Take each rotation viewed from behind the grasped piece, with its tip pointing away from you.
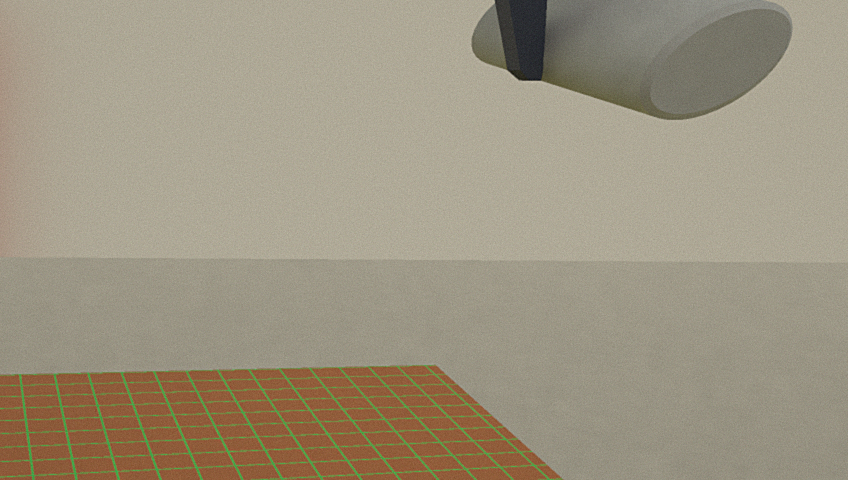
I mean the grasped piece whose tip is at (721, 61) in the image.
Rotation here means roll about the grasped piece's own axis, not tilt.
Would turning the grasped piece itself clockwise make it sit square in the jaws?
No

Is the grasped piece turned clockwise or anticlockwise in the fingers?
Clockwise
